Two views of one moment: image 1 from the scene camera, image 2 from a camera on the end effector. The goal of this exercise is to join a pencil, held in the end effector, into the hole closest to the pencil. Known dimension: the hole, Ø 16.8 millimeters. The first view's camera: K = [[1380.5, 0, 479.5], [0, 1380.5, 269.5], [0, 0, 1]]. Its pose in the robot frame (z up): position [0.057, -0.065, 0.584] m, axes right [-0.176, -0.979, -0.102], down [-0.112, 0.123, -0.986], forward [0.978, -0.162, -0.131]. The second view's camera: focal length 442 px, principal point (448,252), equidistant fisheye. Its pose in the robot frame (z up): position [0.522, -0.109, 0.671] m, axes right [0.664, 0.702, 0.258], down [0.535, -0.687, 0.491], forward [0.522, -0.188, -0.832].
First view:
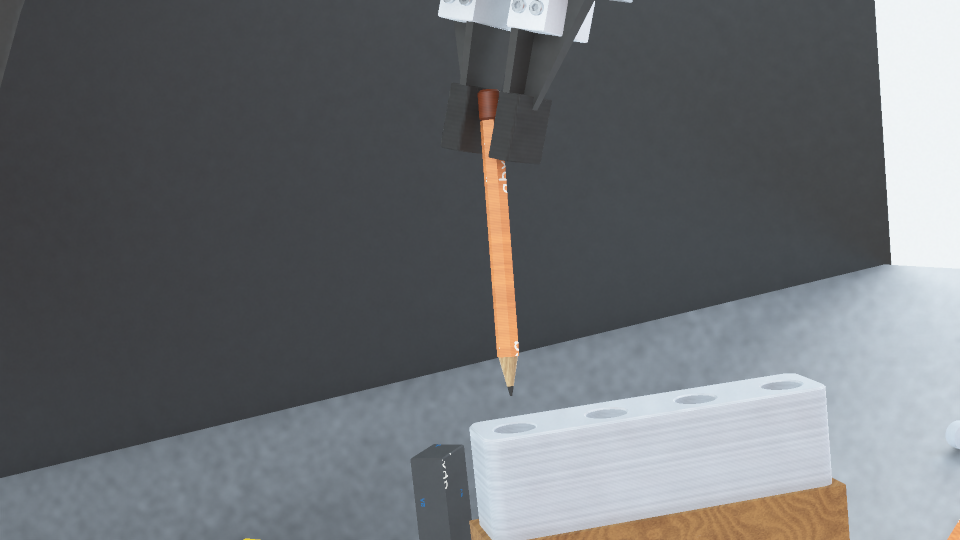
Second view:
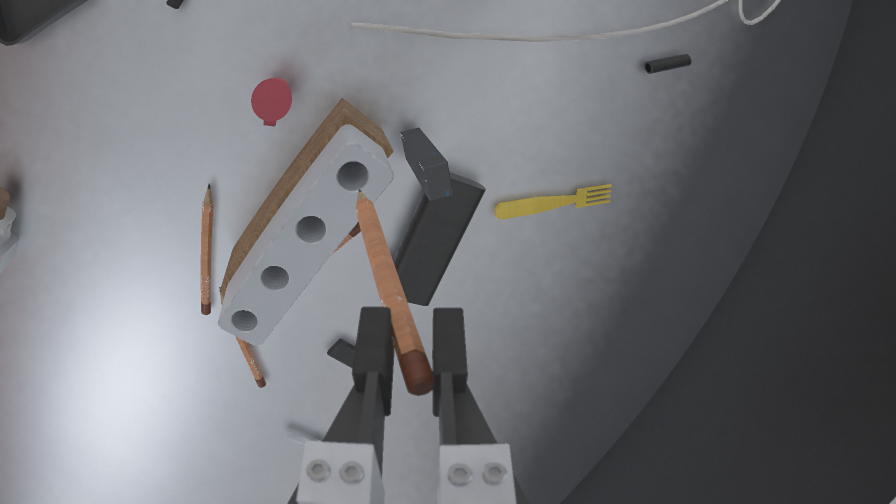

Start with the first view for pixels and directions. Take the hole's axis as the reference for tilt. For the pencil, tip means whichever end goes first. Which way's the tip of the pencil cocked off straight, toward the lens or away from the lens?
Toward
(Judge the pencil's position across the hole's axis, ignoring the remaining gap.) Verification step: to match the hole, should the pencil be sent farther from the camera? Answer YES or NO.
NO
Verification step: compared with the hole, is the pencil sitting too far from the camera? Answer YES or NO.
YES
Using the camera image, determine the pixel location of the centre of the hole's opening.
(514,427)
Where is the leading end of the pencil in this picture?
(511,395)
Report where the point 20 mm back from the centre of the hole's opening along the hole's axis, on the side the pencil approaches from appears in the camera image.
(509,378)
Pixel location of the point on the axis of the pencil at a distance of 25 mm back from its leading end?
(506,333)
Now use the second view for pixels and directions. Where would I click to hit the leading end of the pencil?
(359,190)
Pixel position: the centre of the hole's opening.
(353,176)
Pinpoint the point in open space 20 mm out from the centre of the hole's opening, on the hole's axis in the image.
(355,190)
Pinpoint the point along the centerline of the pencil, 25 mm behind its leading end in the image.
(367,215)
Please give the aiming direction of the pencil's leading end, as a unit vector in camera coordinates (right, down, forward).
[-0.30, -0.59, 0.75]
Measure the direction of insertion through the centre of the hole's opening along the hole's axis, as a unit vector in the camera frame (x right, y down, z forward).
[-0.26, -0.49, 0.83]
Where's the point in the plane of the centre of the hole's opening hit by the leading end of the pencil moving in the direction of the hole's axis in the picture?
(357,181)
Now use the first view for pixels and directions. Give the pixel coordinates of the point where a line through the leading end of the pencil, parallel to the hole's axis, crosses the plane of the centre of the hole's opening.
(514,425)
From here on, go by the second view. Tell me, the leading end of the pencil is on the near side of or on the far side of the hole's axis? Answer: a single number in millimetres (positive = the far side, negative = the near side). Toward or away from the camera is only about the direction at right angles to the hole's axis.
+3
